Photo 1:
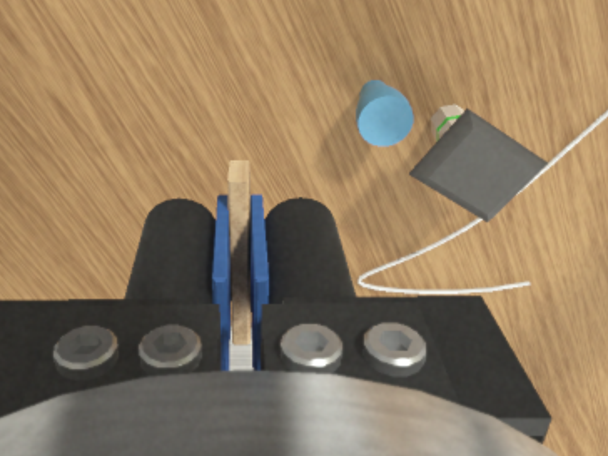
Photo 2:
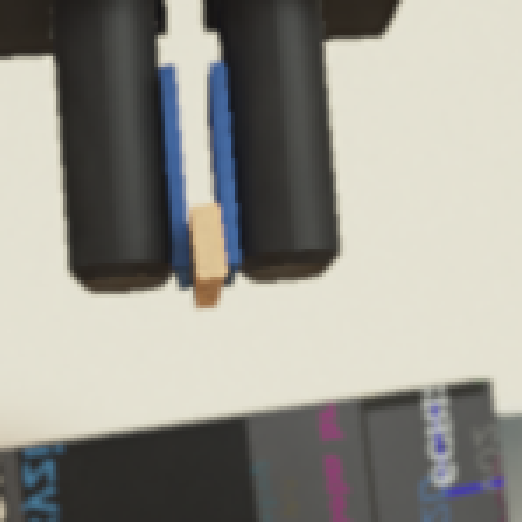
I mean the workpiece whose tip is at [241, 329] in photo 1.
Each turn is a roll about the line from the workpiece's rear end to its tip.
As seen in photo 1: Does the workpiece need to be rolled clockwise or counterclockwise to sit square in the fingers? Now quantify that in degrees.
Counterclockwise, 2°
